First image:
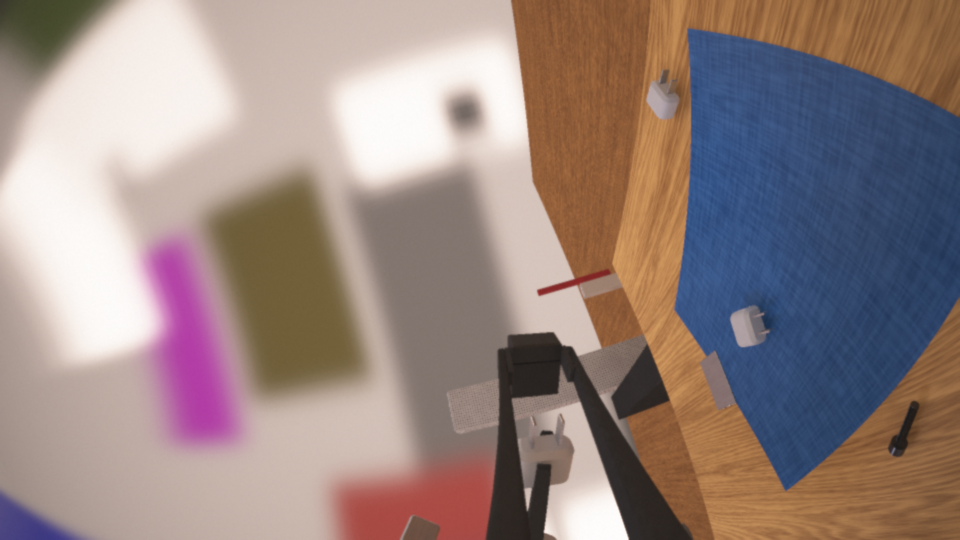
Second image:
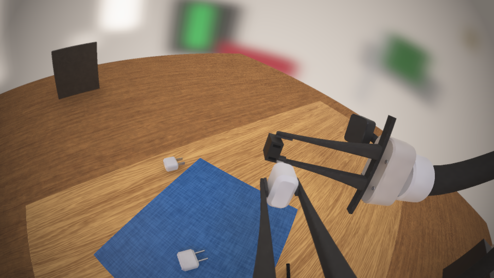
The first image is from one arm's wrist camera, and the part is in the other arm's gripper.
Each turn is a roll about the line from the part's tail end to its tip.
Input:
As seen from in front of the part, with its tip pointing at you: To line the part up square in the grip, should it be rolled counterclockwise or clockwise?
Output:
clockwise
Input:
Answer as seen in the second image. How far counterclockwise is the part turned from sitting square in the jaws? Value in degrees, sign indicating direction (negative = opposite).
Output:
-17
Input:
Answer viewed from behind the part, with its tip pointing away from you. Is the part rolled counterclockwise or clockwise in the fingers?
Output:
clockwise
